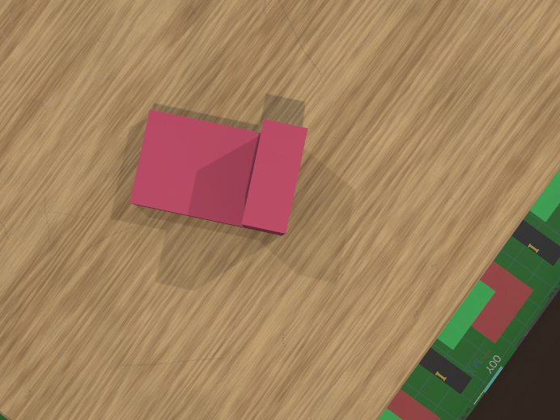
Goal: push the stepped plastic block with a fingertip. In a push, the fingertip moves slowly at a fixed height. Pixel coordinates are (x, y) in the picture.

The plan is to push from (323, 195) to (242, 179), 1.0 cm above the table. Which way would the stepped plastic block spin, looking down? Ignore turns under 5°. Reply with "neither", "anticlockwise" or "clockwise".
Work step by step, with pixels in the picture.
In the picture, it goes mostly left.
The center of mass is at (239, 176).
The push's line passes through the center of mass.
Pushing left, through the center of mass, slides it with almost no turn.
Answer: neither
